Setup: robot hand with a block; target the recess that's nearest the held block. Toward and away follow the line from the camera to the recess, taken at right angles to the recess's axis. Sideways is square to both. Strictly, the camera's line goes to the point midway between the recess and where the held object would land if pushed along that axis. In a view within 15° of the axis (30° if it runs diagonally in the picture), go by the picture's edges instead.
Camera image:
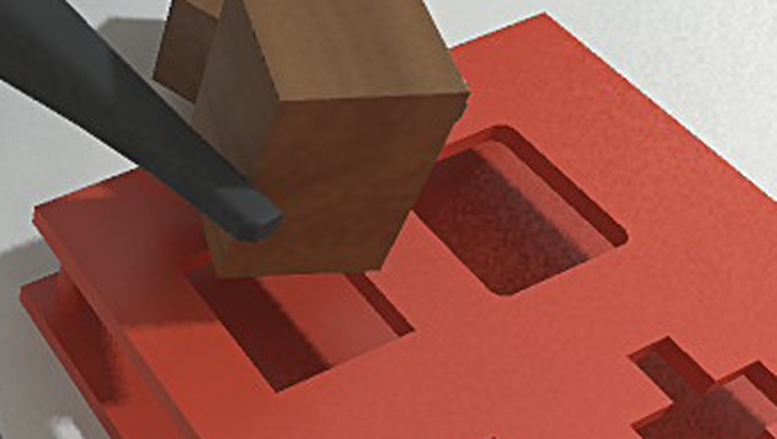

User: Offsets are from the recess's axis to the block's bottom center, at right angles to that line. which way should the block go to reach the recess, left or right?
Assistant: right

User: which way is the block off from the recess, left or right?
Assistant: left

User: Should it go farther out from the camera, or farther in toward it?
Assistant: Farther in toward the camera, 5.4 mm.

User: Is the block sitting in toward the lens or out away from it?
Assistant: out

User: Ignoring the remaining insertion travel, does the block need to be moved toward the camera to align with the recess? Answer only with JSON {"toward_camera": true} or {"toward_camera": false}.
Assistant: {"toward_camera": true}

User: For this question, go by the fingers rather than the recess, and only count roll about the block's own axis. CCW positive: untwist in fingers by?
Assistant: +30°

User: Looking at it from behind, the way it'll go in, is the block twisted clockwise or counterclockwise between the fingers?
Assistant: clockwise

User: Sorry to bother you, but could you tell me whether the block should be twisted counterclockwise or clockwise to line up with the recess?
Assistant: Counterclockwise

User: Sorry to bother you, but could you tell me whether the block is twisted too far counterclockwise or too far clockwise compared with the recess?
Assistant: Clockwise

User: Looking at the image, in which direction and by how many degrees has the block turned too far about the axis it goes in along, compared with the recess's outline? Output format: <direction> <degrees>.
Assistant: clockwise 22
